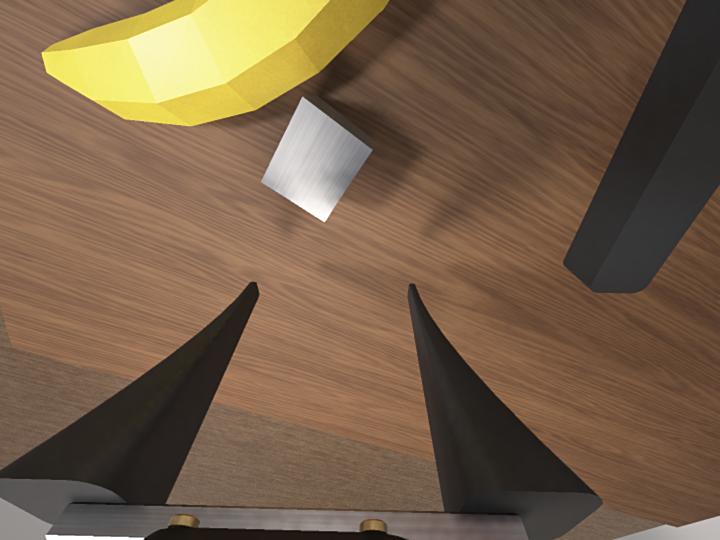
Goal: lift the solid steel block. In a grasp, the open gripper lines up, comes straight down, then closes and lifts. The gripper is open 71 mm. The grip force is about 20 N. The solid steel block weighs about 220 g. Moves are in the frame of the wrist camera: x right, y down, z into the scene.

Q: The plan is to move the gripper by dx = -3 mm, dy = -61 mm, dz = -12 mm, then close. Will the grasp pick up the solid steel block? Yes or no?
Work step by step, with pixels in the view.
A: Open fingertips: [241, 148] and [406, 148]
Their height above the table: 9 mm
Way in: clear.
The fingers overlap it by 21 mm from their tips.
Width at the pads: 39 mm
Once gripped, the pads press on it about 5° from head-on.
Weight: about 220 g
Center of mass: [320, 158], 4 mm horizontally from the middle of where it's gripped
The pads can hold that.
Answer: Yes
